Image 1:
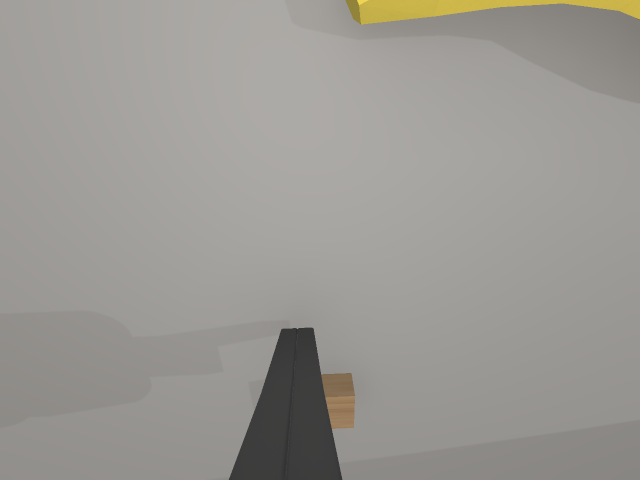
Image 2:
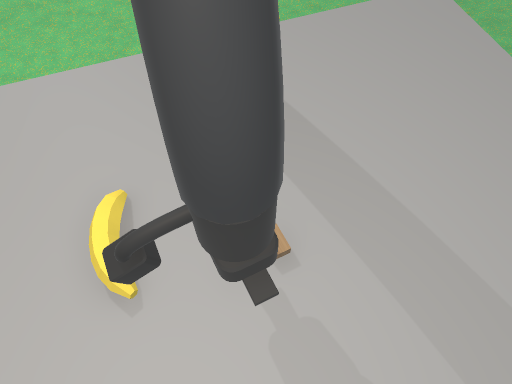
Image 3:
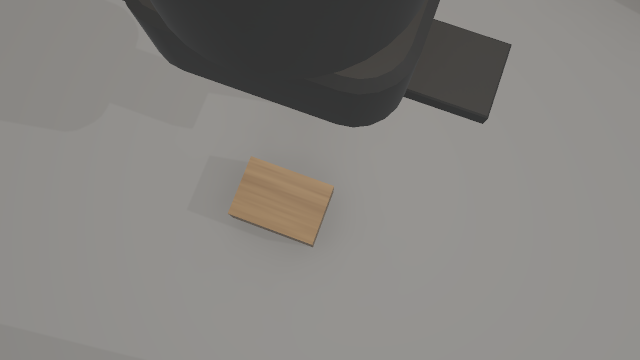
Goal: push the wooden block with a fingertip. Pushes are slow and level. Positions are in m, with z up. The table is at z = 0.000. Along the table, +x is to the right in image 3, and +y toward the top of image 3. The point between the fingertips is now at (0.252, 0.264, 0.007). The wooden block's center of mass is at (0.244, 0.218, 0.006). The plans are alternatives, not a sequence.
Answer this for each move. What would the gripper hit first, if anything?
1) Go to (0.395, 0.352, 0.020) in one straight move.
The banana
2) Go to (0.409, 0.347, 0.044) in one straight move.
Nothing
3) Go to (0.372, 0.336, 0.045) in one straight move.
Nothing
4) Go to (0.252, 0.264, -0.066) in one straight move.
The table
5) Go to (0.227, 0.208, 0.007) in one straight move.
The wooden block
